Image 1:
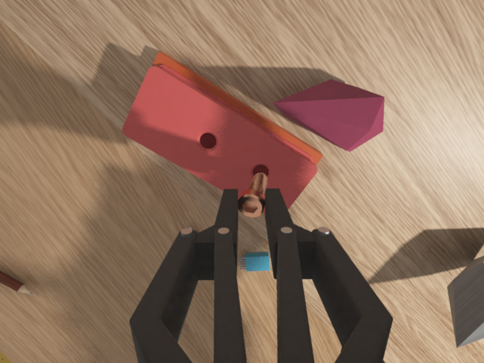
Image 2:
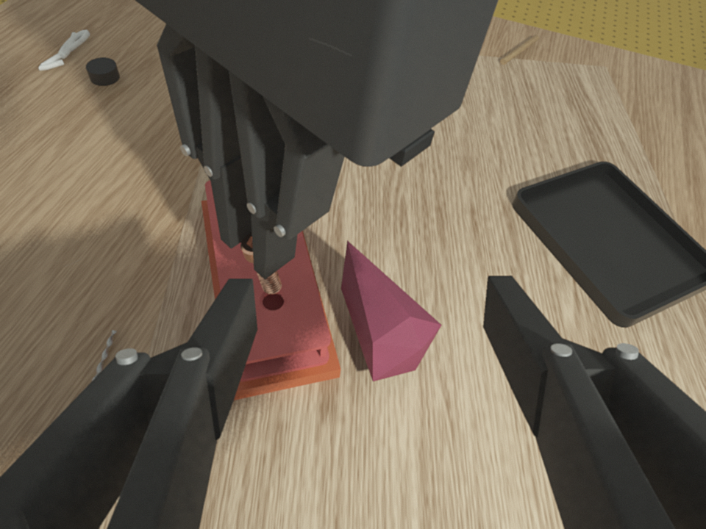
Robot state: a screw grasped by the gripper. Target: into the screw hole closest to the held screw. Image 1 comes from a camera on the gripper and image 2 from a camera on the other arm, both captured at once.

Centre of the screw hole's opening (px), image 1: (260, 172)
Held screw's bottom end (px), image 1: (261, 179)
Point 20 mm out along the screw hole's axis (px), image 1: (261, 184)
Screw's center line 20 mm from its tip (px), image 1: (255, 194)
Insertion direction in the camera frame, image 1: [0.04, -0.40, 0.92]
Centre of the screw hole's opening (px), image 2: (273, 299)
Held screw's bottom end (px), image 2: (272, 287)
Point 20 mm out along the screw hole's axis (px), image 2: (271, 278)
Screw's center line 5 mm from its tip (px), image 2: (270, 281)
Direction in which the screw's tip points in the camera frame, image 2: [0.11, 0.65, 0.75]
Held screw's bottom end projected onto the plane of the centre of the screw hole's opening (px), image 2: (273, 299)
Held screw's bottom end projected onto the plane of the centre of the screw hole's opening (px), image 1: (260, 172)
